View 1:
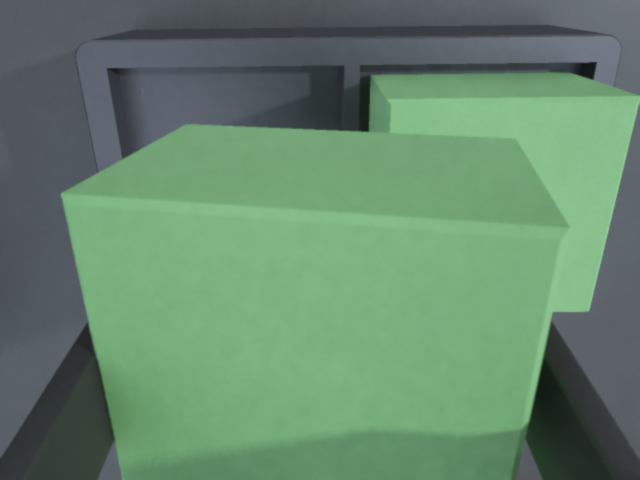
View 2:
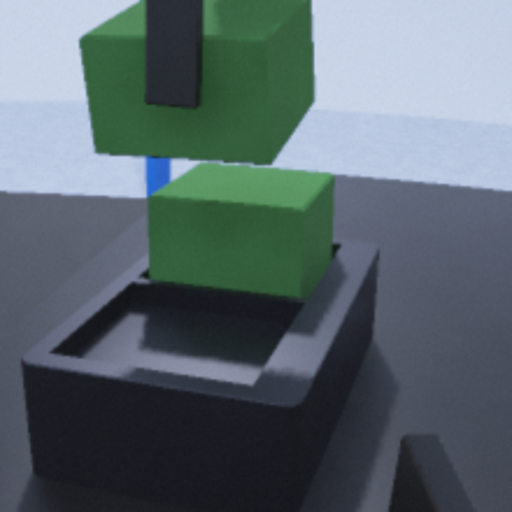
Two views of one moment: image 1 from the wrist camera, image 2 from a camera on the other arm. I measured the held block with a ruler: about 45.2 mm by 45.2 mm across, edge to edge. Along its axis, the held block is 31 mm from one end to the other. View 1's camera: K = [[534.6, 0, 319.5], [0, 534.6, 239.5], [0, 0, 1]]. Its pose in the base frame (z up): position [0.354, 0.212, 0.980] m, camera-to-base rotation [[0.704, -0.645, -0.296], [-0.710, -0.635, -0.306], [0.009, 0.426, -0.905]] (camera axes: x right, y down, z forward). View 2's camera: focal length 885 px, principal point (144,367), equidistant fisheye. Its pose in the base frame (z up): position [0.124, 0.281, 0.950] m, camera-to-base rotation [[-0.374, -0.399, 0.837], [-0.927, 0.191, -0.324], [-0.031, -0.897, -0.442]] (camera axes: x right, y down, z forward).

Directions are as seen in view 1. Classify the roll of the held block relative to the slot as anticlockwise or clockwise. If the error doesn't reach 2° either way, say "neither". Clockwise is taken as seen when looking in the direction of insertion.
neither
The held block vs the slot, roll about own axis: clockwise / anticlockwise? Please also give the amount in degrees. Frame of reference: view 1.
1° clockwise
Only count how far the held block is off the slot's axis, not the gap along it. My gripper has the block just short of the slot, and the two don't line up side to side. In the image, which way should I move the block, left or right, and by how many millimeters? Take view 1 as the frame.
Left, 22.3 mm
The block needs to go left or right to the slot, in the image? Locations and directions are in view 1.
Left
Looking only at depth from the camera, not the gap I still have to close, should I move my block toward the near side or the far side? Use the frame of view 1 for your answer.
Toward the far side.
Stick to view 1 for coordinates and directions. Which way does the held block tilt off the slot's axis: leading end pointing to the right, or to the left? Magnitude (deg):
11° right
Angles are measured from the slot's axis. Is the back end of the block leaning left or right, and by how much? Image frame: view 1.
Left, 11°
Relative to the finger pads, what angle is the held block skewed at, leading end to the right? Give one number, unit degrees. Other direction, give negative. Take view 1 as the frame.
10
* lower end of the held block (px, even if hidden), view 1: (340,274)
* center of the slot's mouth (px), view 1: (234,179)
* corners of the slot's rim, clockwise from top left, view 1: (106,68), (344,65), (342,273), (142,276)
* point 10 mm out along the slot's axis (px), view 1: (228,194)
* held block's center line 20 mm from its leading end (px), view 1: (317,351)
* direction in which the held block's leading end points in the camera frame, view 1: [0.18, -0.41, 0.89]
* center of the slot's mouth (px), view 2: (184,326)
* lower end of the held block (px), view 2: (211,127)
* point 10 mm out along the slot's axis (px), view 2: (183,289)
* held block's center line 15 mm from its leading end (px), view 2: (206,72)
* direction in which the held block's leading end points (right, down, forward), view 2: [0.11, 0.80, 0.58]
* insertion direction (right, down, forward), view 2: [0.03, 0.90, 0.44]
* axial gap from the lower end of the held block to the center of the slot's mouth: 46.9 mm
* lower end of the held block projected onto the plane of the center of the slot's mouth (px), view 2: (212,295)
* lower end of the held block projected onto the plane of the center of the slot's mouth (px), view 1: (331,177)
